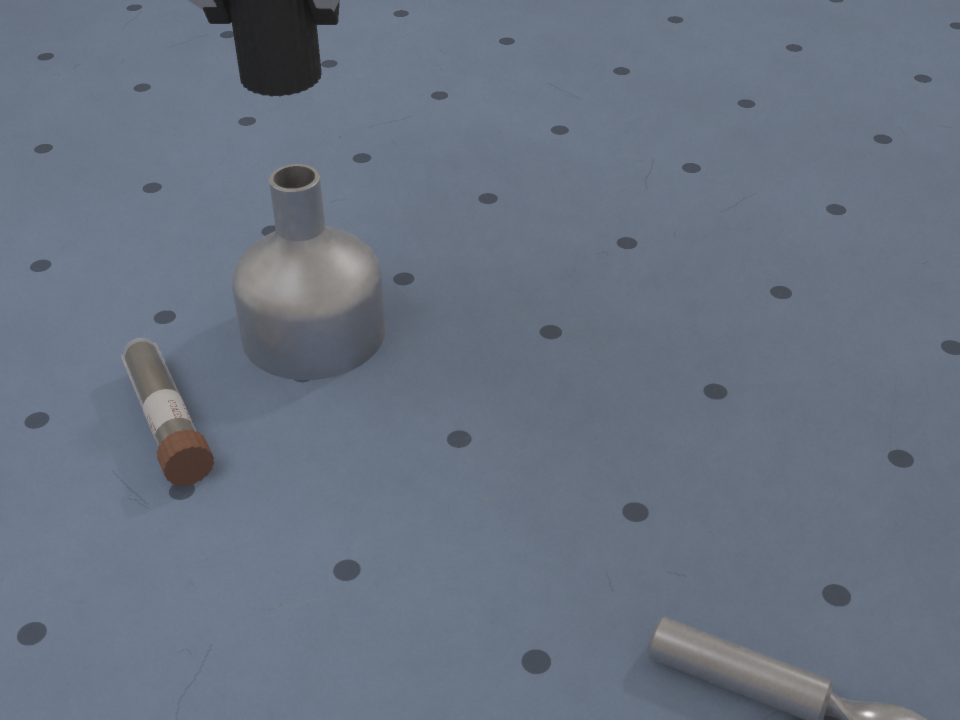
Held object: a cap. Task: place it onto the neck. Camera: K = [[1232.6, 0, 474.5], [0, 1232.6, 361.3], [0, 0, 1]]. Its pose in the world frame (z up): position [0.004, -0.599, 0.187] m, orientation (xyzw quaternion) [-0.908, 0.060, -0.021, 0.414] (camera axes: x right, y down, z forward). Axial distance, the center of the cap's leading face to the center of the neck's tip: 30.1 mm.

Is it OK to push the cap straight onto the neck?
Yes. It's lined up and straight, so guide it straight on.
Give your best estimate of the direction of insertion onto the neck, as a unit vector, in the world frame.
[0.00, 0.00, -1.00]
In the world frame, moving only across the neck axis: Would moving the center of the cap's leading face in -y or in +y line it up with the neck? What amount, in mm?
0 mm
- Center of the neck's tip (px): (294,177)
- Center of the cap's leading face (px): (281,76)
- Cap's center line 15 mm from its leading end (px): (274,20)
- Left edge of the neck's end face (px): (268,179)
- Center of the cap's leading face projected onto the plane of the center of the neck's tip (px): (293,178)
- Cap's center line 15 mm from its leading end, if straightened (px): (274,20)
